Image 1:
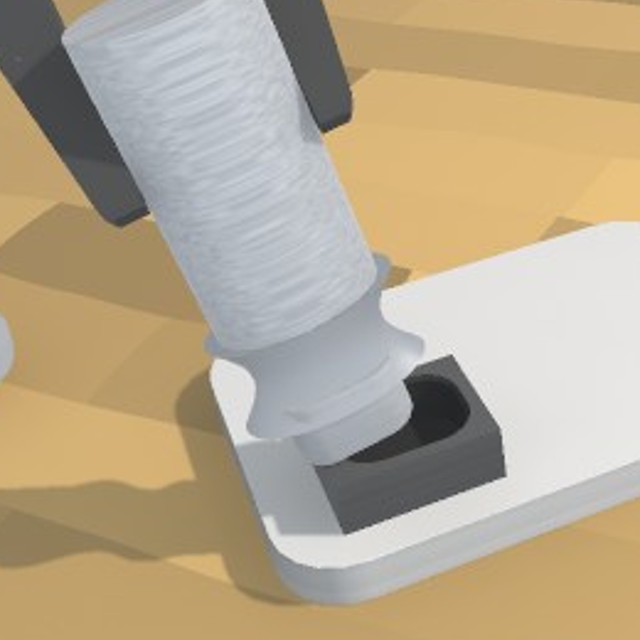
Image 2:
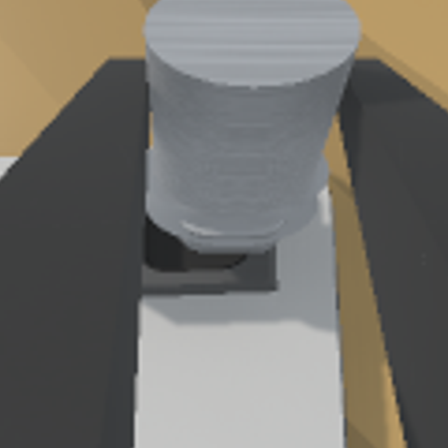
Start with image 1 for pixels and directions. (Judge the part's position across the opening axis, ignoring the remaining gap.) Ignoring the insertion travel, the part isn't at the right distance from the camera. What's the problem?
It's too close to the camera.

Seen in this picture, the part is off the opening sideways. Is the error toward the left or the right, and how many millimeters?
Toward the left, 5.2 mm

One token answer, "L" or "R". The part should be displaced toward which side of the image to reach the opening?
R

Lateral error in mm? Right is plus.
-5.2 mm

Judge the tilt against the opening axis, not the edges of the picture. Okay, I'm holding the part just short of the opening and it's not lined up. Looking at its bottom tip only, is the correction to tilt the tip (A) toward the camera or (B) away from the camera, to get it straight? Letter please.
A

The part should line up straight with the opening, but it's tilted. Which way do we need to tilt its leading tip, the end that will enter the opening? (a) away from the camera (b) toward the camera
b

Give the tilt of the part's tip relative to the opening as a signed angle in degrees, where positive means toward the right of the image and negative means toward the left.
+11°
